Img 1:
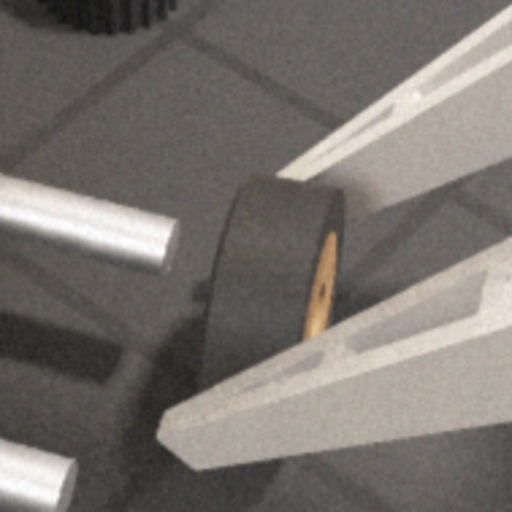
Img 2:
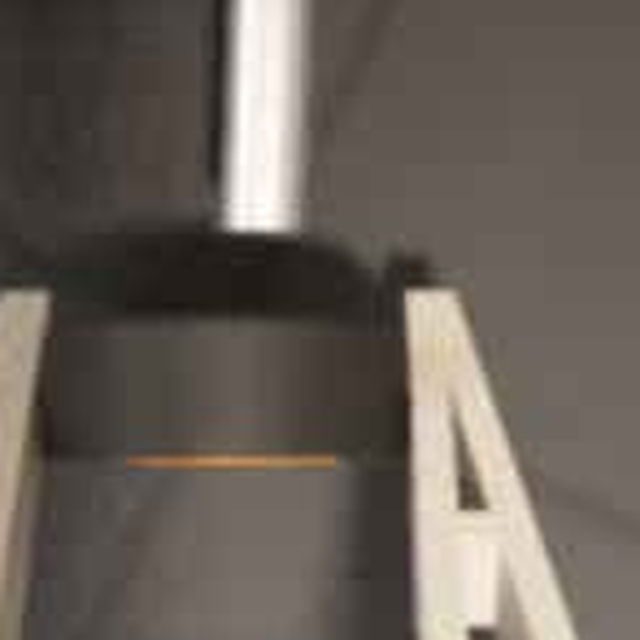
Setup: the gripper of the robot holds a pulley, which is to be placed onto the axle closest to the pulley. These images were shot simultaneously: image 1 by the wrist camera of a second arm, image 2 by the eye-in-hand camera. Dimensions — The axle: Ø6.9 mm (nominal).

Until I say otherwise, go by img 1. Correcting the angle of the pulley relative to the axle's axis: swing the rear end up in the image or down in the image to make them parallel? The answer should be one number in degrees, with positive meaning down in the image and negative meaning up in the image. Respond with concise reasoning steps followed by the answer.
Leading end at (227, 296)
10 mm back along its center line: (315, 313)
If it were straight, that would be at (313, 319)
The difference has a component of 6.0 px up in the image
At about 9.02 px/mm, that's 6.0 / 9.02 = 0.7 mm
Its rear end leans asin(0.7 / 10) = 4° that way, so its leading end points down in the image
Answer: 4
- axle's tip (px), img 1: (170, 249)
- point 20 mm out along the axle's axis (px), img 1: (342, 294)
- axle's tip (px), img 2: (263, 231)
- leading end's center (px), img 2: (225, 328)
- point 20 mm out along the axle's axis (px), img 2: (252, 489)
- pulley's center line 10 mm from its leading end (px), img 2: (225, 456)
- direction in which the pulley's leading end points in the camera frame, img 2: [0.00, -1.00, 0.09]
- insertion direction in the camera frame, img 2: [0.04, -1.00, 0.03]
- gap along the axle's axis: 7.6 mm
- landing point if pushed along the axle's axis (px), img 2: (229, 232)
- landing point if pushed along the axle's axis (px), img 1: (162, 279)
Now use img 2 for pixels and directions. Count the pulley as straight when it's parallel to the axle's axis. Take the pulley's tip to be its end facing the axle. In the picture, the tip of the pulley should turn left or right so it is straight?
right
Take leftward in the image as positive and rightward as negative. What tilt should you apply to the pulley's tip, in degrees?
-2°
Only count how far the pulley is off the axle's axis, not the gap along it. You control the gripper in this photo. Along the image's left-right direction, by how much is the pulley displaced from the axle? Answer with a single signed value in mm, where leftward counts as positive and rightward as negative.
+2.6 mm
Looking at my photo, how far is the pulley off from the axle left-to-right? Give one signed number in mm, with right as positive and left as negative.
-2.6 mm
